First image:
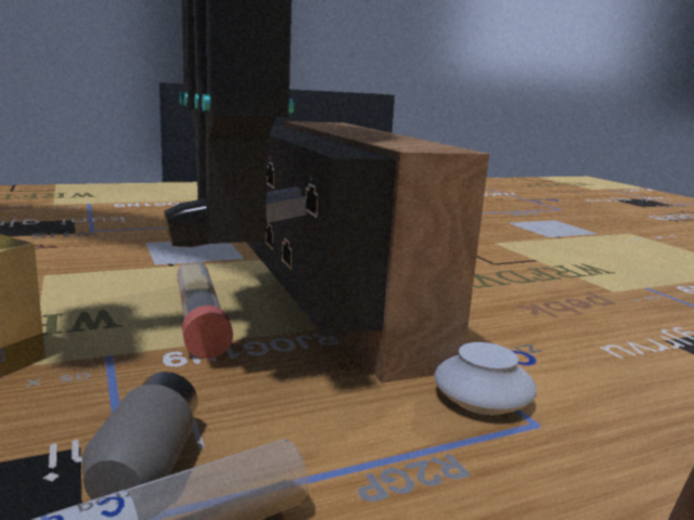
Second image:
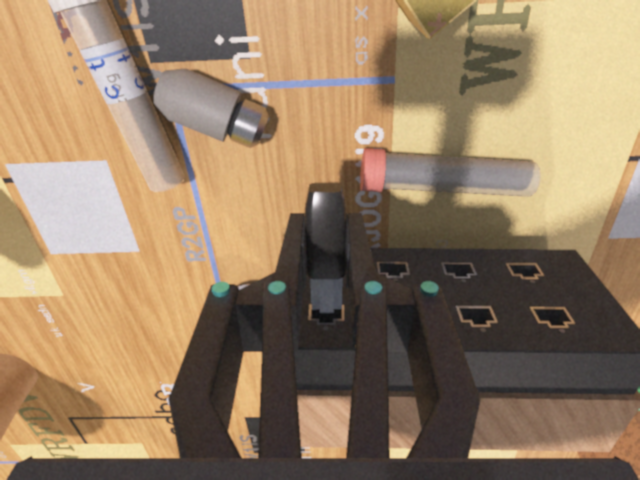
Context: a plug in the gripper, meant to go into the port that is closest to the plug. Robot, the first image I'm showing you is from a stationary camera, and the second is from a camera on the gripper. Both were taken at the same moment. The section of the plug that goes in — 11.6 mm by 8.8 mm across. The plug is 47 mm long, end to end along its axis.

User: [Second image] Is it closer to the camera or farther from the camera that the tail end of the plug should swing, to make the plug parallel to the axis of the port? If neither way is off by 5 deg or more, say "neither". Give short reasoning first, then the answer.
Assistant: Tip at [326, 304]
30 mm back along its center line: [325, 233]
If it were straight, that would be at [326, 240]
The difference has a component of 7.8 px farther from the camera
At about 1.59 px/mm, that's 7.8 / 1.59 = 4.9 mm
Its tail end leans asin(4.9 / 30) = 9° that way, so its tip points closer to the camera
Answer: closer

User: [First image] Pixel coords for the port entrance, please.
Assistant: [311, 202]

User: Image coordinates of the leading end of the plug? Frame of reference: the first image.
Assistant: [300, 202]

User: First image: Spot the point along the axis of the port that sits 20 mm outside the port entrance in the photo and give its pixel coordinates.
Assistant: [257, 203]

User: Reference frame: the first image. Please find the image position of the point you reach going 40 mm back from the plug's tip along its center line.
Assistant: [189, 224]

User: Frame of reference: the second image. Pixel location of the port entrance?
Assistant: [326, 312]

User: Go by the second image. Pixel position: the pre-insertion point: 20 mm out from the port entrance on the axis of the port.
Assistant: [326, 272]

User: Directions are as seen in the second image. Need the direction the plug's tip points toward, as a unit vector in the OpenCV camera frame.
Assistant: [0.01, 0.91, 0.42]

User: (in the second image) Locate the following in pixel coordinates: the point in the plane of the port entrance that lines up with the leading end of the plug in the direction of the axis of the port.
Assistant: [326, 312]

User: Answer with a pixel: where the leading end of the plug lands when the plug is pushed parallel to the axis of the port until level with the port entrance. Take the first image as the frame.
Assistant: [311, 202]

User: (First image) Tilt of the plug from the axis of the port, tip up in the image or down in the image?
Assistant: up

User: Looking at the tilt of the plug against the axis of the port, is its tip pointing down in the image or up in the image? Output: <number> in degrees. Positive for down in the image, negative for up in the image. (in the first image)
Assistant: -9
